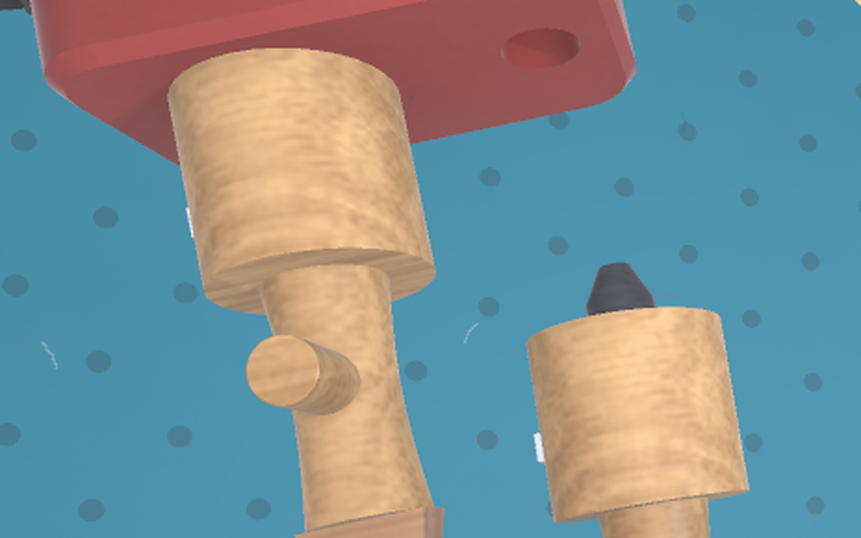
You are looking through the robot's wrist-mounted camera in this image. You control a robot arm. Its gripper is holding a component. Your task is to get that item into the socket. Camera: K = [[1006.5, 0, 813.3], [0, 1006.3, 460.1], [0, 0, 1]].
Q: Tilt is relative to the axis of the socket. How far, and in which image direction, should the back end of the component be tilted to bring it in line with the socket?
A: 3° to the right

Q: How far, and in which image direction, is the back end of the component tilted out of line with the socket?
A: 3° to the left

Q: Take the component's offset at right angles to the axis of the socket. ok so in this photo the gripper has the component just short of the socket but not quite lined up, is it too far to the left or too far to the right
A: too far to the right

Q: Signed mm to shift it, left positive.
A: 2.3 mm

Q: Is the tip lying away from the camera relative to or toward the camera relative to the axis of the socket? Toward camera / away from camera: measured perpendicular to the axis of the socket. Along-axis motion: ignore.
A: Away

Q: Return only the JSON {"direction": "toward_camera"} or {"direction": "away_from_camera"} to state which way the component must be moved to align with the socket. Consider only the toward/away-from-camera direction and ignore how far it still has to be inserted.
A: {"direction": "toward_camera"}

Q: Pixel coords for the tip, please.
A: (614, 267)

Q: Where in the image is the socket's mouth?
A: (541, 49)

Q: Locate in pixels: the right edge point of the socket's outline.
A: (580, 43)

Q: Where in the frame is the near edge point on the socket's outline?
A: (536, 28)

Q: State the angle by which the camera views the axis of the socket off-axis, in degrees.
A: 62

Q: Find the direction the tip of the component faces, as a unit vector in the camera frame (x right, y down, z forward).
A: [-0.17, -0.98, 0.06]

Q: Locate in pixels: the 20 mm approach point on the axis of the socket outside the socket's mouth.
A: (588, 272)

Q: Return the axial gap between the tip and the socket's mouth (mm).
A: 17.8

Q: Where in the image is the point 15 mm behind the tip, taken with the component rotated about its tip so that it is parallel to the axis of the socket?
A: (648, 425)

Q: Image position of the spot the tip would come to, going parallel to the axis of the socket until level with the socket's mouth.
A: (575, 84)
